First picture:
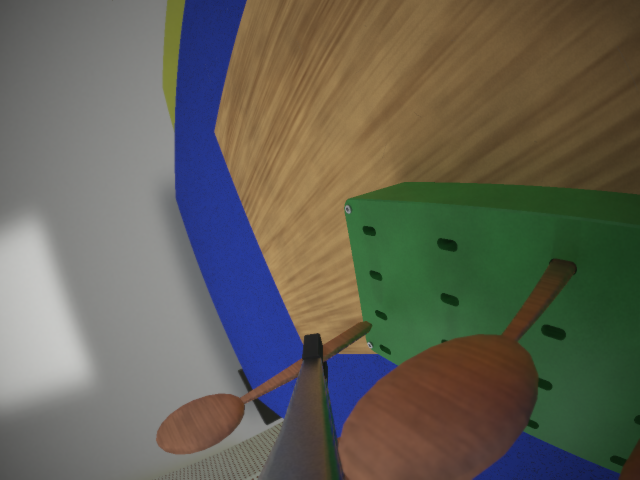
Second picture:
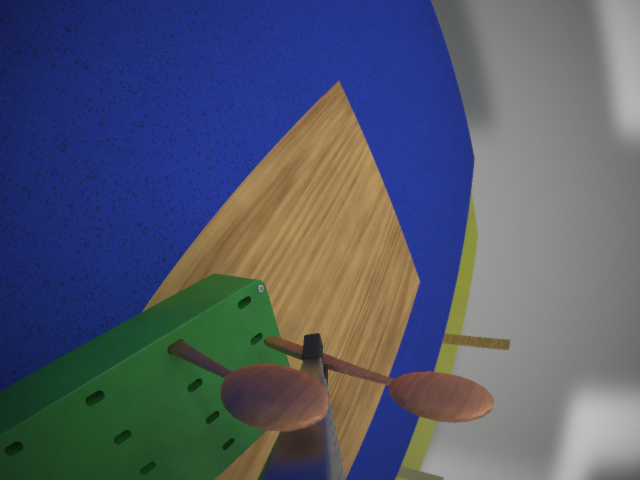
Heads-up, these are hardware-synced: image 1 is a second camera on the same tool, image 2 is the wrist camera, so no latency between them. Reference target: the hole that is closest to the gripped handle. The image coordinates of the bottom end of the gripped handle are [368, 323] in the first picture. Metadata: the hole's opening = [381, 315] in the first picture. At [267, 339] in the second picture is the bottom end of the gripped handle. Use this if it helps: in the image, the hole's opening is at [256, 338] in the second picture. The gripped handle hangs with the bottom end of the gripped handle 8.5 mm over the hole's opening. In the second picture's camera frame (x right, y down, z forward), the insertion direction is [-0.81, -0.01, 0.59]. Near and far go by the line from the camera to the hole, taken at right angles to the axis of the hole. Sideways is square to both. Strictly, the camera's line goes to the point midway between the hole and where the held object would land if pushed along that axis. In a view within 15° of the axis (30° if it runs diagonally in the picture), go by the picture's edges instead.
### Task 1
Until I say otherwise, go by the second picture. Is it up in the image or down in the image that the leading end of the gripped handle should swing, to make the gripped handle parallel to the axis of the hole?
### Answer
Down
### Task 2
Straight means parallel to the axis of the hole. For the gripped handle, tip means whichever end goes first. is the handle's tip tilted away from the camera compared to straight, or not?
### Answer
yes
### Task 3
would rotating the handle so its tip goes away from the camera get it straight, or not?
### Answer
no
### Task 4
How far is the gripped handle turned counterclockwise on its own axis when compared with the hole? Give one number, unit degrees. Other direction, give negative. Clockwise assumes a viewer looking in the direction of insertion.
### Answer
-8
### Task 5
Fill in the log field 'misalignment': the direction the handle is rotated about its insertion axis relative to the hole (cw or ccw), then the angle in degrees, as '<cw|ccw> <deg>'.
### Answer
cw 8
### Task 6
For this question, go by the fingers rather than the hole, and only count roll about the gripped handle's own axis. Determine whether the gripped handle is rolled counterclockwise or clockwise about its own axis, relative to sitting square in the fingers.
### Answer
Clockwise
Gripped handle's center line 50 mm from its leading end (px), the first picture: [290, 373]
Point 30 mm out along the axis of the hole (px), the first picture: [336, 340]
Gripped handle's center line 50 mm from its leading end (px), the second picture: [341, 366]
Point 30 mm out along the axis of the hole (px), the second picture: [297, 351]
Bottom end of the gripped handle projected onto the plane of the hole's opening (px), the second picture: [256, 336]
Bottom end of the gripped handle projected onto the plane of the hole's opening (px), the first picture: [380, 316]
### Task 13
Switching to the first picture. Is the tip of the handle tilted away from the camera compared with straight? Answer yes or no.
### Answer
yes
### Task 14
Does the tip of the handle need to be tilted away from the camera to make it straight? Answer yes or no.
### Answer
no
